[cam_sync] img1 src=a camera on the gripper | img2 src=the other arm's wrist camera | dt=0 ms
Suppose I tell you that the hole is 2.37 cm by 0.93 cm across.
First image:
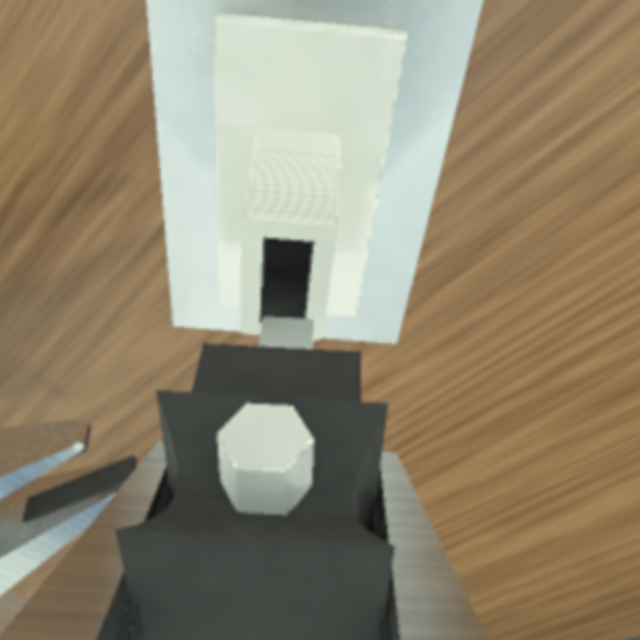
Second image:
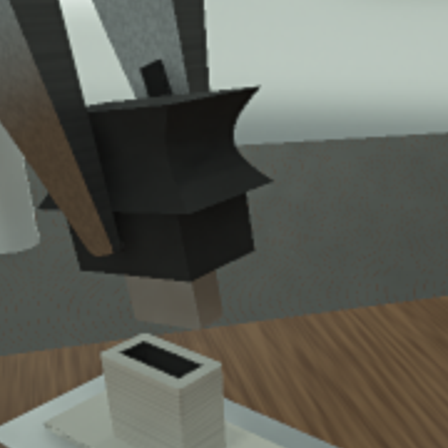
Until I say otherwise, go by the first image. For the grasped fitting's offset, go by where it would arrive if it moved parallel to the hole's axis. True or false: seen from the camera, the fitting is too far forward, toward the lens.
False

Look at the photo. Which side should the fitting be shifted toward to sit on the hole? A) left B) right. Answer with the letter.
A

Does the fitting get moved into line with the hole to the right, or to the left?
left

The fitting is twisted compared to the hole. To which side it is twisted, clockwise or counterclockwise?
Counterclockwise

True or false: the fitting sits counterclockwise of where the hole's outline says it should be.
True.

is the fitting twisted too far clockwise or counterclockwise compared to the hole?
counterclockwise

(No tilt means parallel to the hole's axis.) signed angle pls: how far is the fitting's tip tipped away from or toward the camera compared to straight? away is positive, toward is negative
+8.3°
